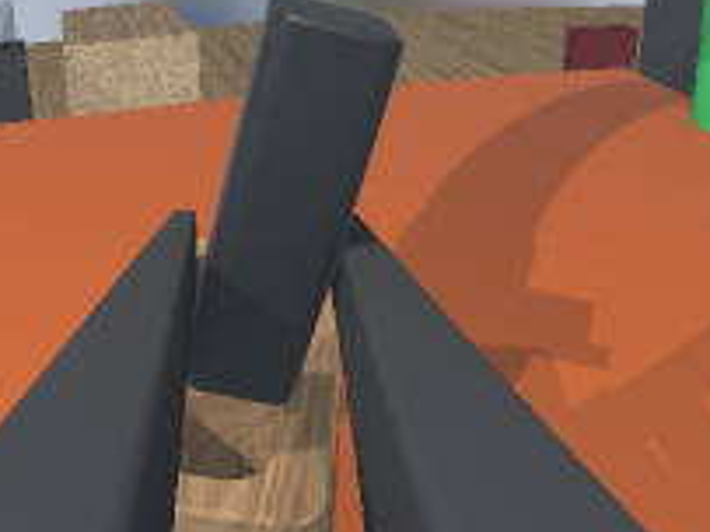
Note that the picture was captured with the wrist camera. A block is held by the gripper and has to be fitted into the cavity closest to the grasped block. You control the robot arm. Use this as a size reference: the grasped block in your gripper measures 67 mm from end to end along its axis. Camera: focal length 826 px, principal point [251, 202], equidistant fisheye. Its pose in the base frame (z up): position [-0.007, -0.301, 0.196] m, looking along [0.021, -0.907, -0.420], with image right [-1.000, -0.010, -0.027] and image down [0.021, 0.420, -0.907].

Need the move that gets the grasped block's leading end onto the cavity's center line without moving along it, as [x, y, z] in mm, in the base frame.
[5.7, 3.1, 0.4]

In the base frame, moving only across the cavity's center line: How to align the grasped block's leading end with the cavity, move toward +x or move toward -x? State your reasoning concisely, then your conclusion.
Move to the right ≈ -5.8 mm, along [-1.00, -0.02, -0.08]
Move away from the viewer ≈ -3.0 mm, along [0.02, -1.00, 0.01]
x: -5.8 × -1.0 + -3.0 × 0.02 = 5.7 mm
=> +x

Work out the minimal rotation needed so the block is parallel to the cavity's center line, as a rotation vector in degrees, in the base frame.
[-2, 11, 0]

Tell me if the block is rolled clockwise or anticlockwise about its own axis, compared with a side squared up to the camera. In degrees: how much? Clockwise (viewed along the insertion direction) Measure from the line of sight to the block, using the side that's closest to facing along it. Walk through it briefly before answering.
Across its leading end, its midline runs from [187, 357] to [286, 377]
Square to the camera, that would run from [188, 353] to [286, 381]
So it's rolled about 8° anticlockwise
=> 8° anticlockwise

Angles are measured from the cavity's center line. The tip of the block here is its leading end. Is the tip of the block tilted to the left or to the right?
The tip is tilted to the left.

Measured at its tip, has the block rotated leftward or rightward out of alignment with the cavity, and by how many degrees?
Leftward, 11°
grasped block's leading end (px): [237, 367]
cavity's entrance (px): [203, 428]
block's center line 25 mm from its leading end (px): [270, 250]
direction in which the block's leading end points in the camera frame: [-0.23, 0.89, 0.39]
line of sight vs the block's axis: 55°
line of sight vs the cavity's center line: 49°
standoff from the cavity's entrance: 12.6 mm
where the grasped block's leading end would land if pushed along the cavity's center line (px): [234, 419]
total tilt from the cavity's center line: 11°
